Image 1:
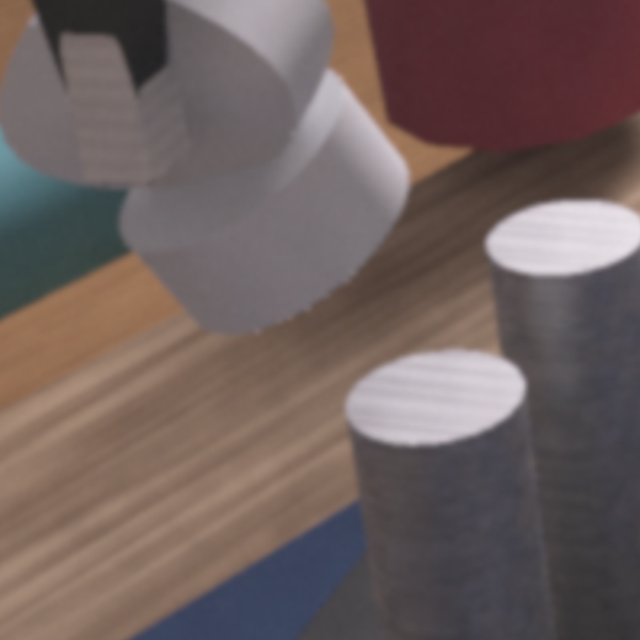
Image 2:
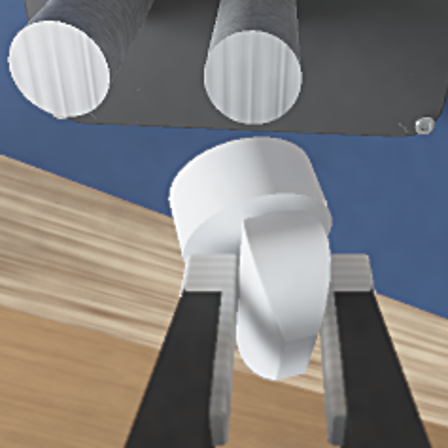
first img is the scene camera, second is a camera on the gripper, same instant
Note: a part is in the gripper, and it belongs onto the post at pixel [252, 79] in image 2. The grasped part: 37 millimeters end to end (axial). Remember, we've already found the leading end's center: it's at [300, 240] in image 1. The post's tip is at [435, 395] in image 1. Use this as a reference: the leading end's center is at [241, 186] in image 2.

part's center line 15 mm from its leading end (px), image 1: [220, 143]
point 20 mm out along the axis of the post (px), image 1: [413, 235]
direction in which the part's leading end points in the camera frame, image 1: [0.46, 0.72, 0.52]
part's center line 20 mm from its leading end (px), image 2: [268, 273]
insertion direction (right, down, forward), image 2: [0.00, -0.62, 0.79]
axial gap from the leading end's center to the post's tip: 17 mm
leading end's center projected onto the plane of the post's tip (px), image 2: [245, 144]
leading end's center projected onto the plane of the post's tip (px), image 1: [322, 376]

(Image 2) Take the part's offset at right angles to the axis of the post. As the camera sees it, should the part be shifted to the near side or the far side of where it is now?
the near side

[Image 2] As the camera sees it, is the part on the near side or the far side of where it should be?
the far side

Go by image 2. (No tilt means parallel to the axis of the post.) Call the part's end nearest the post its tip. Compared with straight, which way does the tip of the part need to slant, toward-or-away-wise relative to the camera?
Away from the camera

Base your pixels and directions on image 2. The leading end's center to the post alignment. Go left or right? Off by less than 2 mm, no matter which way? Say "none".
none

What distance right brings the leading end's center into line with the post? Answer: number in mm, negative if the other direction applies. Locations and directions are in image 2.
0

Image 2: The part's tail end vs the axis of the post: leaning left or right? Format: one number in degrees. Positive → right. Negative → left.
17.9

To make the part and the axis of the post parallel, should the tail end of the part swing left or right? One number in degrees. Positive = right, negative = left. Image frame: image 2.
-17.9
